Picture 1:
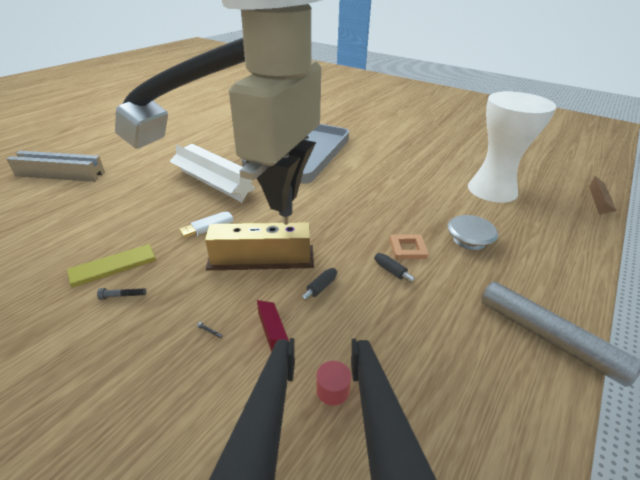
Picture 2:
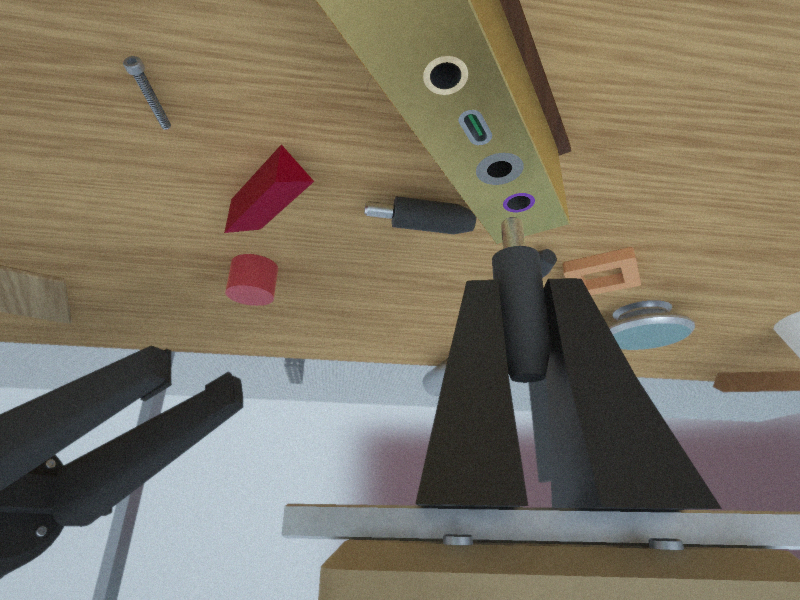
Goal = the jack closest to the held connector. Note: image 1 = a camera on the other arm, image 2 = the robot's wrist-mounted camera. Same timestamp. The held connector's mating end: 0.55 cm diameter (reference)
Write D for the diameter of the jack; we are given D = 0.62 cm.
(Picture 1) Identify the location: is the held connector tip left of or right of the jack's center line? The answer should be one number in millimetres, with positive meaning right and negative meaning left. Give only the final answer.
-3.1
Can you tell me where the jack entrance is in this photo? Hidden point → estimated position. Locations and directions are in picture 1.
[289, 229]
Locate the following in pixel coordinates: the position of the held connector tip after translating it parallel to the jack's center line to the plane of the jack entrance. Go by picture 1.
[286, 230]
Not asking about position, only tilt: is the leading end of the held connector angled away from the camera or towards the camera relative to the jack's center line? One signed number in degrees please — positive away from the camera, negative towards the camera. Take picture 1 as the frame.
0
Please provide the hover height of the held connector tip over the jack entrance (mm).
7.2
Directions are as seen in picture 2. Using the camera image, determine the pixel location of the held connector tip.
[511, 221]
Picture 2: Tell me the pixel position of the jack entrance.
[518, 202]
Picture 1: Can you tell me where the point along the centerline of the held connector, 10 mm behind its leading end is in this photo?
[285, 213]
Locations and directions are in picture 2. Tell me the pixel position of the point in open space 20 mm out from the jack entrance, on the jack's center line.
[526, 267]
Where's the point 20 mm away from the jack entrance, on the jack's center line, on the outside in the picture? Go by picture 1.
[289, 209]
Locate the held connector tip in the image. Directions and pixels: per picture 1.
[286, 223]
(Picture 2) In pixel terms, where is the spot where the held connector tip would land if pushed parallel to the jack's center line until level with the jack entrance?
[509, 198]
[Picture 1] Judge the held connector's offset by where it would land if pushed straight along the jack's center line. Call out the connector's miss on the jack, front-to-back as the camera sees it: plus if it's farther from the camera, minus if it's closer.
-1.6 mm
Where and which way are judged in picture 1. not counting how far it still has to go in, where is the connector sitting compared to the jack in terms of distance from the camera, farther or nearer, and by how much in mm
nearer, 1.6 mm
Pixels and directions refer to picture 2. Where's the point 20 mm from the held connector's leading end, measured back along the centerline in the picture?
[518, 290]
